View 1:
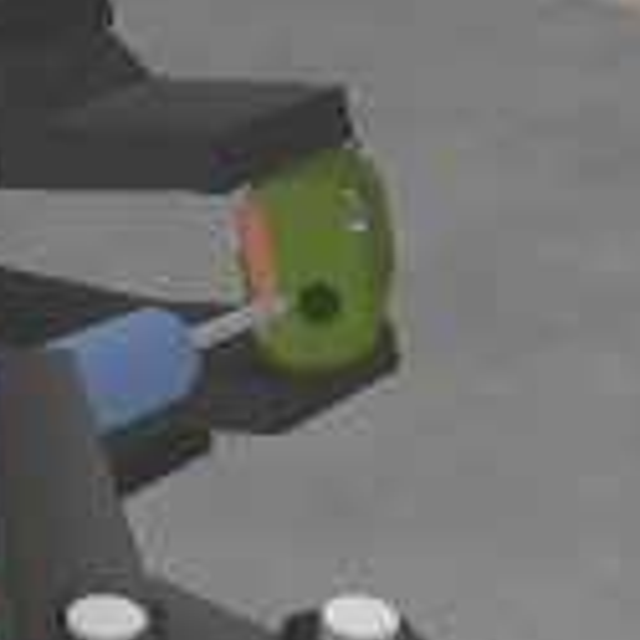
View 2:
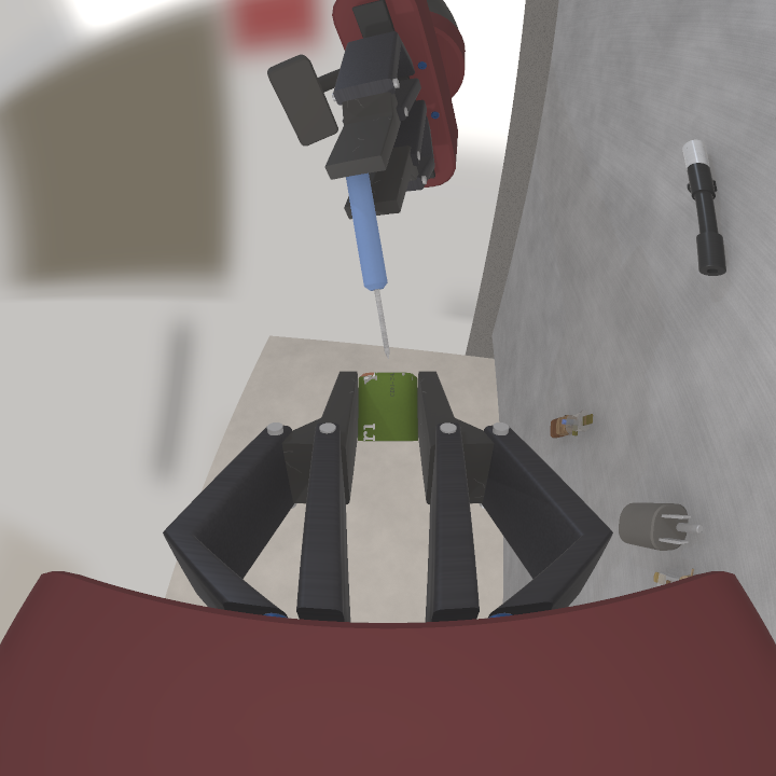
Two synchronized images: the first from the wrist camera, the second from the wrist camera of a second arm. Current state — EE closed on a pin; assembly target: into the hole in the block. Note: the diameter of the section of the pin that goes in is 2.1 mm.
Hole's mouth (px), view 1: (319, 305)
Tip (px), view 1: (289, 300)
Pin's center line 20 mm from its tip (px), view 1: (203, 335)
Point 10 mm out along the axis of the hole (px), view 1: (308, 334)
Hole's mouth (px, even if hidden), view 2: (396, 375)
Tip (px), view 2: (388, 359)
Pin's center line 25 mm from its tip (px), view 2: (377, 296)
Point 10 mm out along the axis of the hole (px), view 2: (395, 351)
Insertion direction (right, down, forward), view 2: [0.00, 0.99, -0.15]
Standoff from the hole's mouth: 6.3 mm
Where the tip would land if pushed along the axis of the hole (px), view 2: (388, 374)
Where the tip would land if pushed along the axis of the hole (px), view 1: (296, 283)
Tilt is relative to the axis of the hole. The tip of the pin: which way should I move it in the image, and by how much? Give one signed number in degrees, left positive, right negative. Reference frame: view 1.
20°
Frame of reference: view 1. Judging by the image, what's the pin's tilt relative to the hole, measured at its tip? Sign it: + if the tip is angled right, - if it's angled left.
20°
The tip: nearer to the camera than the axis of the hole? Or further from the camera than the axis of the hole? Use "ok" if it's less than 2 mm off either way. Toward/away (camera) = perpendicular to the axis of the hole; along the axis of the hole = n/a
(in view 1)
ok
